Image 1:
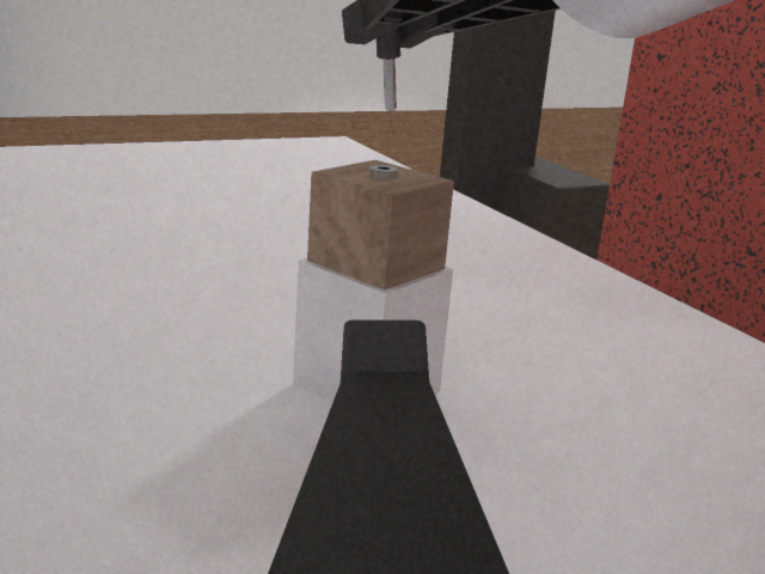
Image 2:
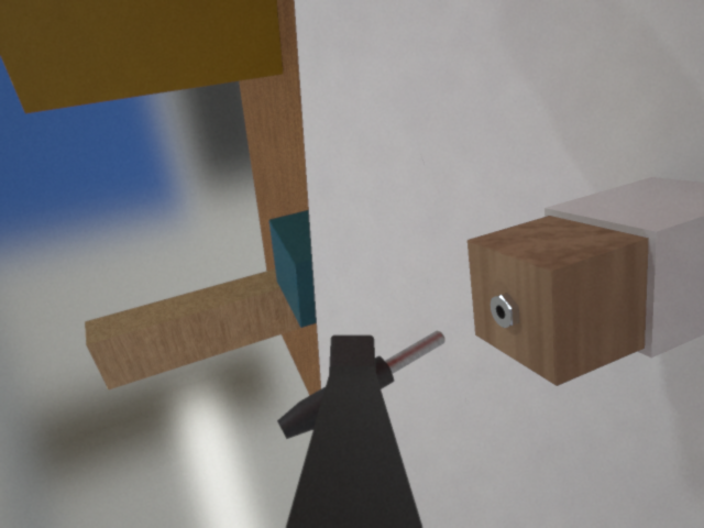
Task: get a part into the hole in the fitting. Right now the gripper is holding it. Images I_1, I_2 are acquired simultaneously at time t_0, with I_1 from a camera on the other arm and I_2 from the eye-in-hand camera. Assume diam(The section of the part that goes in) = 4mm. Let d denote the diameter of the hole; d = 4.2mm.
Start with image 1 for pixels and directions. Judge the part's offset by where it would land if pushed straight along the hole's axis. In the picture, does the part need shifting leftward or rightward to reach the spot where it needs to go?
It needs shifting leftward.

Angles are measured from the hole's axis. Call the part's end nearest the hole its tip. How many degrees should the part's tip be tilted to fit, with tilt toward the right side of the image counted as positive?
-6°

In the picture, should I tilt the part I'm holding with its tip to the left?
Yes

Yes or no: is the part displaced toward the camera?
Yes

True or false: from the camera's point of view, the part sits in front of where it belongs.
True

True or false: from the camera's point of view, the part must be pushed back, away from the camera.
True

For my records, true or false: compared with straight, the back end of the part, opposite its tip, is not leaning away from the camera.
True

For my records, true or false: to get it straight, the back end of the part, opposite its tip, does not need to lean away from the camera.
False
